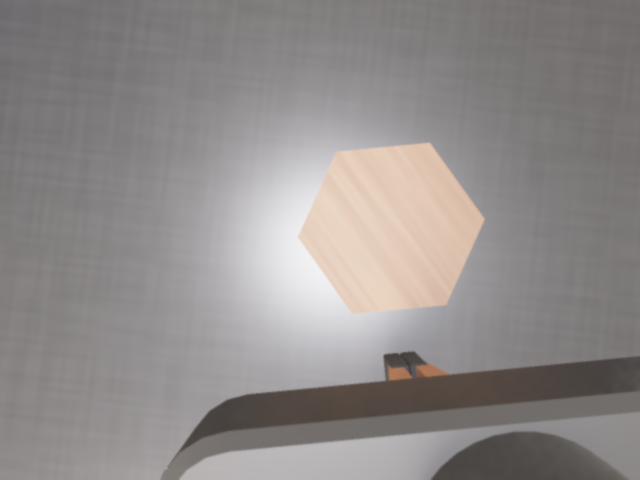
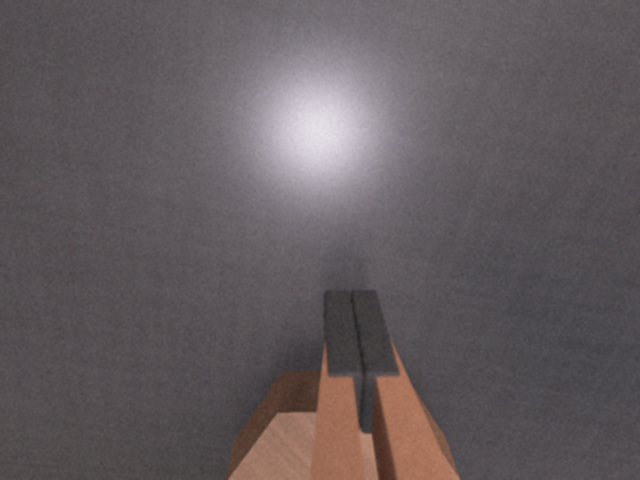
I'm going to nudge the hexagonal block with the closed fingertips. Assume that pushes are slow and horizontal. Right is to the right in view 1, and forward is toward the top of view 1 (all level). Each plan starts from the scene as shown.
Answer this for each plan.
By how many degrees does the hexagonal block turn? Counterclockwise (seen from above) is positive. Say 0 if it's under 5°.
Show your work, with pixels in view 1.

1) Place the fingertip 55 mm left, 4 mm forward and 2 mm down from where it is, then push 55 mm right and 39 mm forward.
Center of mass: (388, 228)
Path: (286, 364) to (400, 282)
Looking along the push, its line passes 25 mm right of the center of mass.
Pushing on the right turns it counterclockwise.
Answer: 27

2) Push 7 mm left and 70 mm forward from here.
Center of mass: (388, 228)
Path: (401, 372) to (386, 226)
Looking along the push, its line passes 1 mm left of the center of mass.
That leaves almost no lever to turn it.
Answer: 0
